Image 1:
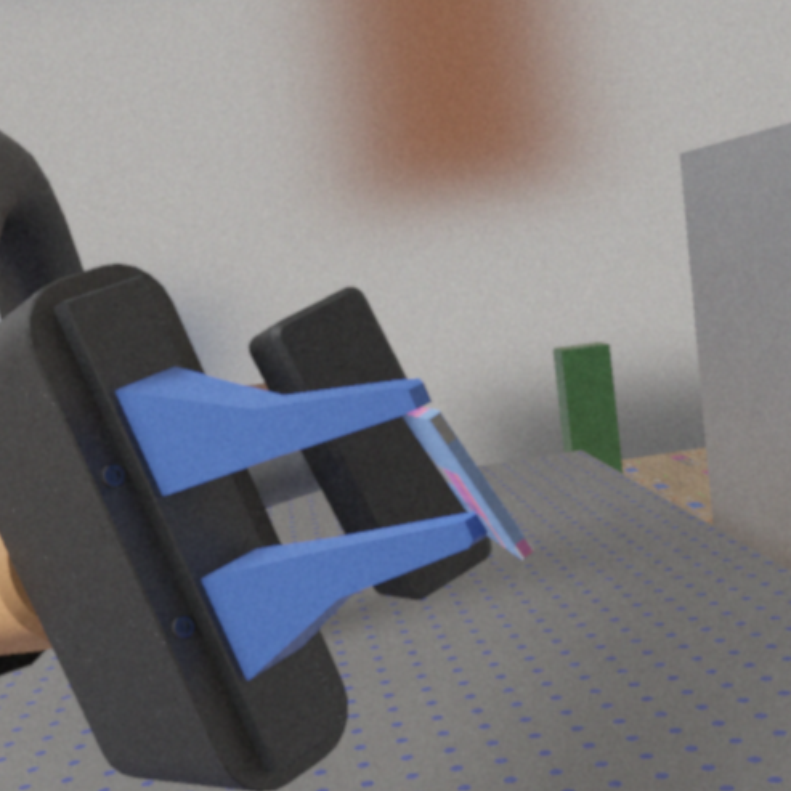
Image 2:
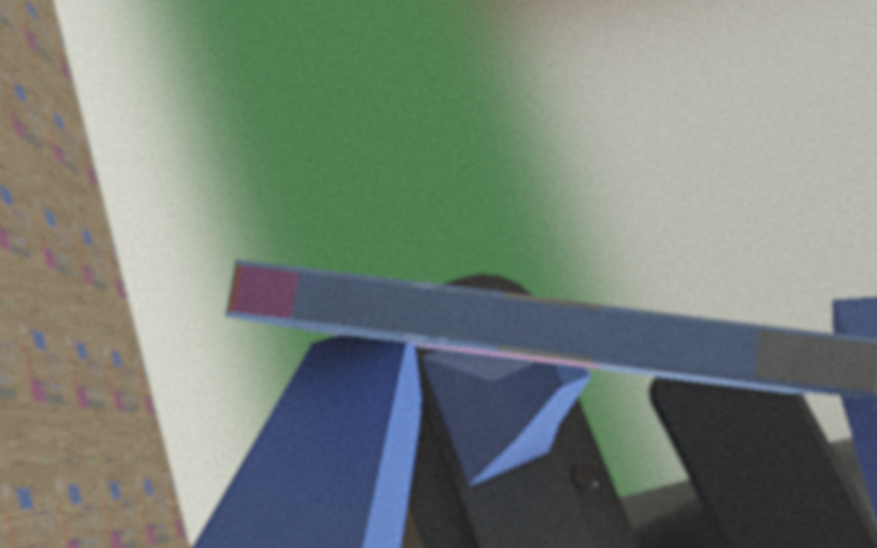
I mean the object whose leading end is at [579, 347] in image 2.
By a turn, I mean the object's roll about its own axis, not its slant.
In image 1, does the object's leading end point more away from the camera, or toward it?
Toward
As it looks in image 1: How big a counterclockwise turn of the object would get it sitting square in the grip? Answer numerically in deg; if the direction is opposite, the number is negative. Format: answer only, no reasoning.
-11
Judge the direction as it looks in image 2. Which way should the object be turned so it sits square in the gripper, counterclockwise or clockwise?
Counterclockwise
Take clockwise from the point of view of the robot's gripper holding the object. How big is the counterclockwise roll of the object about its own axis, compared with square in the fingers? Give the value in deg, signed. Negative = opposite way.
-11
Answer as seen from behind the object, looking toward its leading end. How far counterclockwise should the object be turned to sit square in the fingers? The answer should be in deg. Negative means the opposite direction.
11
